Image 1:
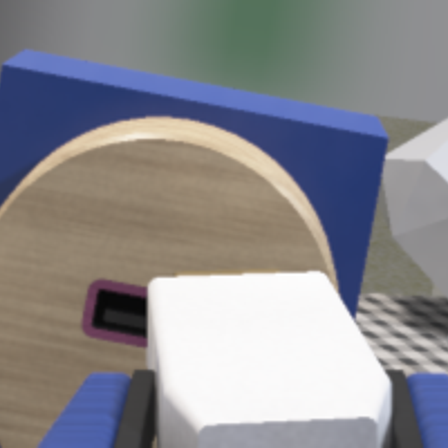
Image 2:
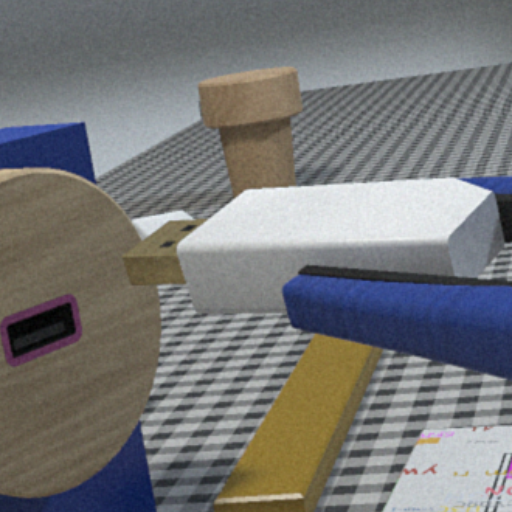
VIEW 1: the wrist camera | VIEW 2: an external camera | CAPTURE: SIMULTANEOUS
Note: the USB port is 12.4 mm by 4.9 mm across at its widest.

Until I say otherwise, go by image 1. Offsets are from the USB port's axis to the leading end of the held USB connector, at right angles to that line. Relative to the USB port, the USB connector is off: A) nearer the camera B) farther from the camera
A

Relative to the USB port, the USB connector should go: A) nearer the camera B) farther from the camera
B

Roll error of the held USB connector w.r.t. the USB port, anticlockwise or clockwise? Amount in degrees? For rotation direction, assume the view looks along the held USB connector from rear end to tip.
anticlockwise, 11°

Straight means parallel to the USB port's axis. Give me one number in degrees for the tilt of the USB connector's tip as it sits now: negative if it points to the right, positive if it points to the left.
+7°

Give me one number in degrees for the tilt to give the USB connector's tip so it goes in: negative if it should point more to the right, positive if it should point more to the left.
-7°

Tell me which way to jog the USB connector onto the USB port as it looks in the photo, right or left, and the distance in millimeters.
Left, 9.1 millimeters

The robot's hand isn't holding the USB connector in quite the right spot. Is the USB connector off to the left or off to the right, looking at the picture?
It's off to the right.
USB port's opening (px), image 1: (143, 317)
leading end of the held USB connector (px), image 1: (226, 289)
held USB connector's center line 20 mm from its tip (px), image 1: (246, 347)
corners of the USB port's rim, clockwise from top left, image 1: (97, 287), (196, 306), (189, 346), (90, 327)
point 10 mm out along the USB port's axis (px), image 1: (136, 342)
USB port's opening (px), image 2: (42, 329)
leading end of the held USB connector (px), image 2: (149, 252)
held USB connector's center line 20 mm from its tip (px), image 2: (270, 248)
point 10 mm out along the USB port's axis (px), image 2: (89, 333)
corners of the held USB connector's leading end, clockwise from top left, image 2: (120, 256), (168, 219), (177, 248), (130, 286)
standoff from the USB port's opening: 1.52 cm
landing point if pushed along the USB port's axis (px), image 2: (75, 250)
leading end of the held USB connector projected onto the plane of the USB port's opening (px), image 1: (229, 256)

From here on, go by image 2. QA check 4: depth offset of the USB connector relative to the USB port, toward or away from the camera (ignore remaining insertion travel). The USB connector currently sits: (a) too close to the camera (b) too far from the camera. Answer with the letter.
b

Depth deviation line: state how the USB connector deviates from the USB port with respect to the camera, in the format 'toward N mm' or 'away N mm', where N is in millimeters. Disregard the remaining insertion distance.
away 5.8 mm
